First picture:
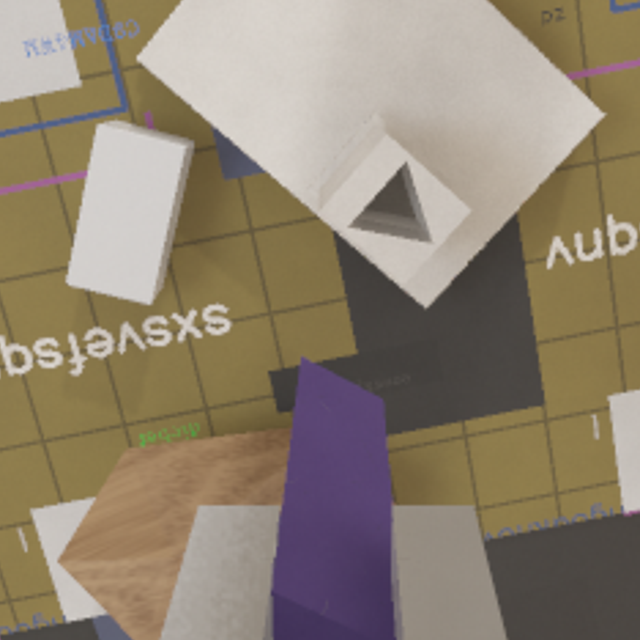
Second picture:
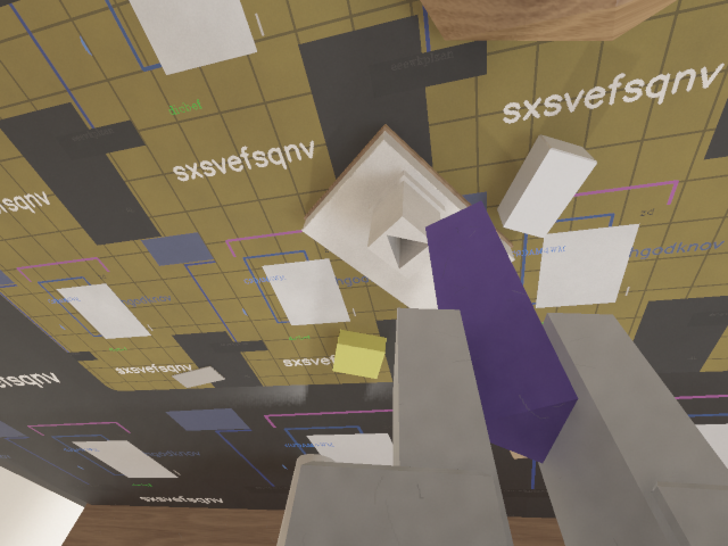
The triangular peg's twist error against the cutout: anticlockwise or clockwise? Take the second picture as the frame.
The twist error is anticlockwise.
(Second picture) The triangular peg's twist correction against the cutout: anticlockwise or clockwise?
The twist correction is clockwise.
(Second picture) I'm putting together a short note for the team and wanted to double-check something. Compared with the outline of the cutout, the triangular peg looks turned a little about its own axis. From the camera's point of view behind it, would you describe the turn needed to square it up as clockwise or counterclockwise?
Clockwise
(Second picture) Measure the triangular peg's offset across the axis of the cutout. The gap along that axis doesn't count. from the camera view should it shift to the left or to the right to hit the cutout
to the left
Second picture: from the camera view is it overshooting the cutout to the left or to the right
to the right
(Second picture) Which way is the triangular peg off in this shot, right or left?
It's off to the right.
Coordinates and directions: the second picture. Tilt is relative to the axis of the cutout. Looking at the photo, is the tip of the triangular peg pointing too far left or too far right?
It's pointing too far left.
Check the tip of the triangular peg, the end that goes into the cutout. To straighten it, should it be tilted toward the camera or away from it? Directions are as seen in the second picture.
Toward the camera
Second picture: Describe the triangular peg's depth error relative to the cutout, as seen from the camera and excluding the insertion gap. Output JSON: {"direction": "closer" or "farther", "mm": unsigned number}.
{"direction": "closer", "mm": 29.7}
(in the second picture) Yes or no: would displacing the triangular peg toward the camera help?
No
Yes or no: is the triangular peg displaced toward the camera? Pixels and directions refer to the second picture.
Yes
